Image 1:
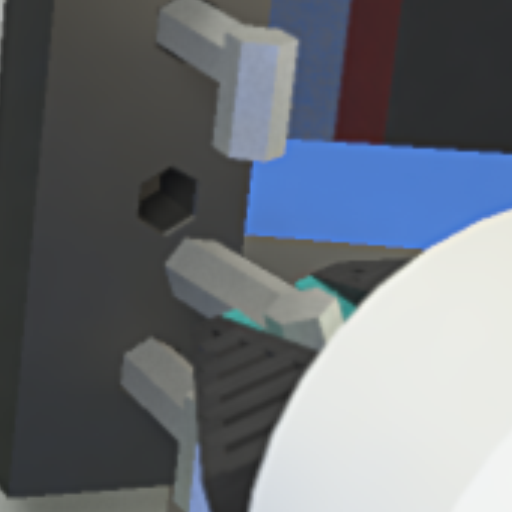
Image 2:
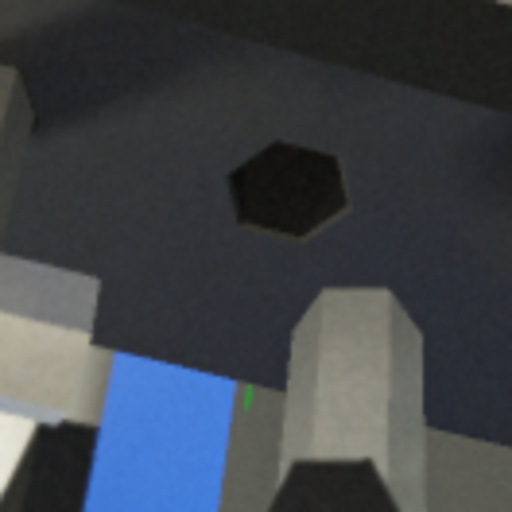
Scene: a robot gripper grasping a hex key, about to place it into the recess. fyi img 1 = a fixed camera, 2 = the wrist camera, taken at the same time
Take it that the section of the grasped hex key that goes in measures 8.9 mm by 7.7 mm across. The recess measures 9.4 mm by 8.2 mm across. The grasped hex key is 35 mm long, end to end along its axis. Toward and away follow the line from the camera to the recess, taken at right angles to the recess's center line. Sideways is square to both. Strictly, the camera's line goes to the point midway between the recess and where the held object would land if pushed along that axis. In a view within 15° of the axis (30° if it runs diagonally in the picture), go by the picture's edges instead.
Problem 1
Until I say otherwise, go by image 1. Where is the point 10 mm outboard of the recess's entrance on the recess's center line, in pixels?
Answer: (202, 227)
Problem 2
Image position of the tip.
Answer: (192, 267)
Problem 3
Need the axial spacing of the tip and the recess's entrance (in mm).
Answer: 10.6
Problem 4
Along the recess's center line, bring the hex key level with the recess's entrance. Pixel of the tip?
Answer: (157, 238)
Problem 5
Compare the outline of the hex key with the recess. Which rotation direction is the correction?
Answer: Clockwise
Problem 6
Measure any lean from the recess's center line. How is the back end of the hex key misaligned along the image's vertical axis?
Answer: Tilted up
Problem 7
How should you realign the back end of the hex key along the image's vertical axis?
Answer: Tilt it down
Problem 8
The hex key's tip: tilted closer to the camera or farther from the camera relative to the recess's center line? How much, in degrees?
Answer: 3 deg farther
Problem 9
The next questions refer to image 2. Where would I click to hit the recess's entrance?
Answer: (289, 193)
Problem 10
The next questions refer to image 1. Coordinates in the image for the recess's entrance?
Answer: (168, 201)
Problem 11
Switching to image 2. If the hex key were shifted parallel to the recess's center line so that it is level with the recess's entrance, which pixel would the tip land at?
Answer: (349, 221)
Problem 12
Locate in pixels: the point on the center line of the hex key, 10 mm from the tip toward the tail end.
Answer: (352, 445)
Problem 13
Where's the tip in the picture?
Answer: (357, 327)
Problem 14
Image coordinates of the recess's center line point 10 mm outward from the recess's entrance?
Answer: (291, 291)
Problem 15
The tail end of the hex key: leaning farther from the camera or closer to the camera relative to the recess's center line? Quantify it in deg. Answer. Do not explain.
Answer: 2 deg closer
